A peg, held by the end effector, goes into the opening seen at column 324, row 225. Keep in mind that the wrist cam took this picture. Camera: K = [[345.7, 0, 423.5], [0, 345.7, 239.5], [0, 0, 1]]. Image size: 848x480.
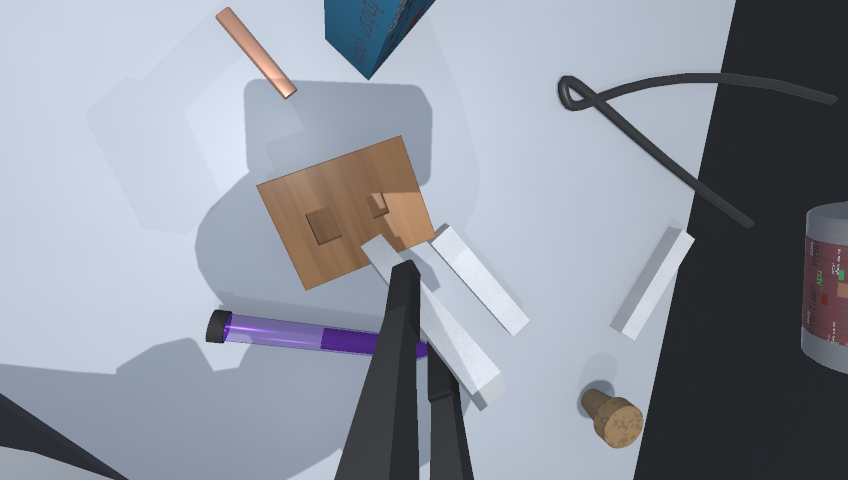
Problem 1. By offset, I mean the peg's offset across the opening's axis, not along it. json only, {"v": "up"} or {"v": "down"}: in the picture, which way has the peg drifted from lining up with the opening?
{"v": "down"}
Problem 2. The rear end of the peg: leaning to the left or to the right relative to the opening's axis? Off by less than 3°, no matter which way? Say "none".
Right
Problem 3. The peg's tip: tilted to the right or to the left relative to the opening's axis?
Left
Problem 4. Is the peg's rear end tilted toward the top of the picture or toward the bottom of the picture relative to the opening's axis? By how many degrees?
Down, 21.7°
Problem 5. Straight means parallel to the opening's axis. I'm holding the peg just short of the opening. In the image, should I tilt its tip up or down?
Down
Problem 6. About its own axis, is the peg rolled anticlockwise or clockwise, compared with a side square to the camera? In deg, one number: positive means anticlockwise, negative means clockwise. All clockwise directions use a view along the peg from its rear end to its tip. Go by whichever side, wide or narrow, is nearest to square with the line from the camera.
-6.8
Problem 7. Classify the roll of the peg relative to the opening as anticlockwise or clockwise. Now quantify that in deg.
Anticlockwise, 9.2°
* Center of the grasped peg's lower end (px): (376, 250)
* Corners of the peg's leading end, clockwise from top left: (360, 246), (380, 233), (391, 254), (372, 266)
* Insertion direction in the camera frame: [-0.26, -0.18, 0.95]
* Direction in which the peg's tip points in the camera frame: [-0.52, -0.50, 0.69]
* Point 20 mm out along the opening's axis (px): (323, 233)
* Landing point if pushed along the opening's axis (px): (375, 248)
